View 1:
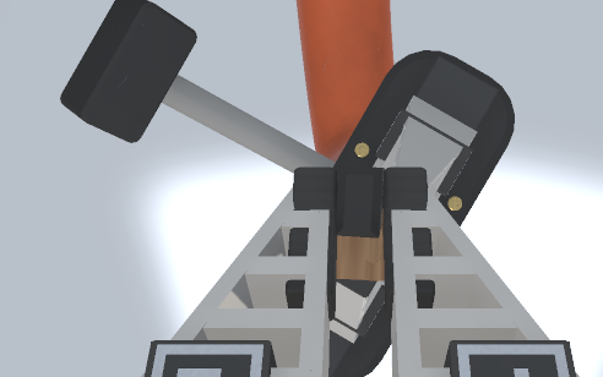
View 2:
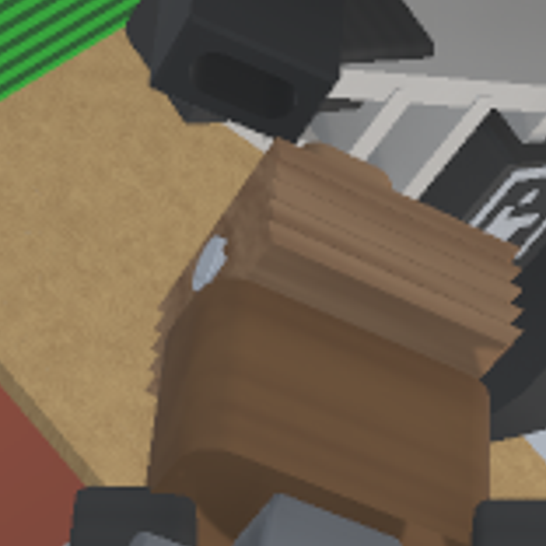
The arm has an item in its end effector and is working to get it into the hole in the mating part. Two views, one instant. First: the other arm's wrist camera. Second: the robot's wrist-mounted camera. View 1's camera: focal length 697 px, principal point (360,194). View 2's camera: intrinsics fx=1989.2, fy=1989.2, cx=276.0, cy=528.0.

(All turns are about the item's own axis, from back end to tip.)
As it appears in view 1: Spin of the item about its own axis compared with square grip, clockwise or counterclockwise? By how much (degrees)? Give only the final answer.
counterclockwise, 28°
